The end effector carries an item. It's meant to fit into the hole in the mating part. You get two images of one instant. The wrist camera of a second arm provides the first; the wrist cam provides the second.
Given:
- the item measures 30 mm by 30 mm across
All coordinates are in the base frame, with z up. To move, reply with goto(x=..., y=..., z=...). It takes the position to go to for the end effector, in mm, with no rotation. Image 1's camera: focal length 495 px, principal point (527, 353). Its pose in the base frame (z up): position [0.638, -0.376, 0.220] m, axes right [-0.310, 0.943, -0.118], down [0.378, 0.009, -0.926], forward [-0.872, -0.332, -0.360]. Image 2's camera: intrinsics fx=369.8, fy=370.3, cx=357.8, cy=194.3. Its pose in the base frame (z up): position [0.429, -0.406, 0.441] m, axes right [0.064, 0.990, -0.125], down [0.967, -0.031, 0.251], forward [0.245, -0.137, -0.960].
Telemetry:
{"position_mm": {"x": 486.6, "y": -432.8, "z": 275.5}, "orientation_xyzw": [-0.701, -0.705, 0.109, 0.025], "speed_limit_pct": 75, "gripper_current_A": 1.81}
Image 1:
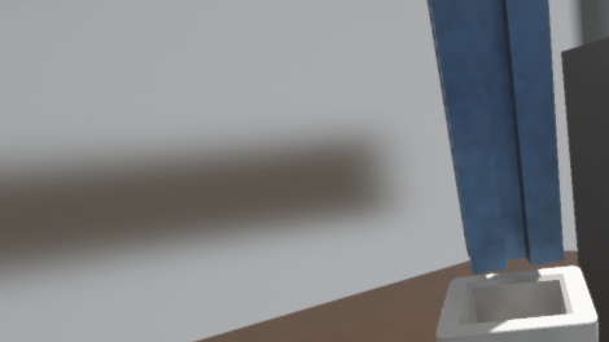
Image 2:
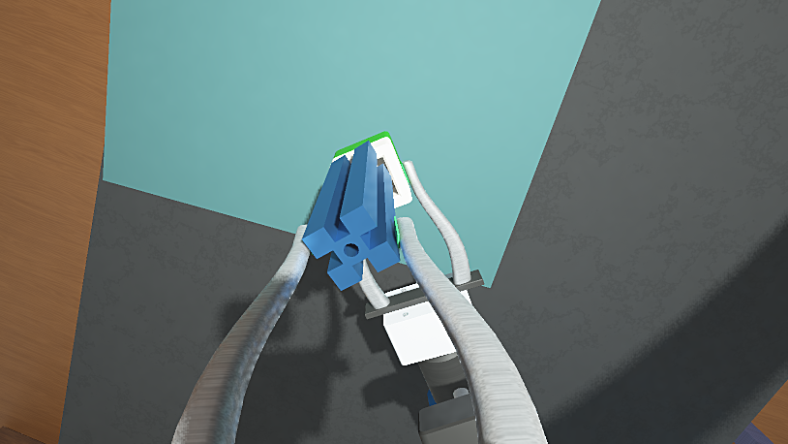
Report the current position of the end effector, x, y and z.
{"x": 486.6, "y": -432.8, "z": 275.5}
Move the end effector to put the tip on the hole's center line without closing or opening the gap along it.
goto(x=501.6, y=-427.6, z=273.2)
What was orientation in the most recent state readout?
[-0.701, -0.705, 0.109, 0.025]
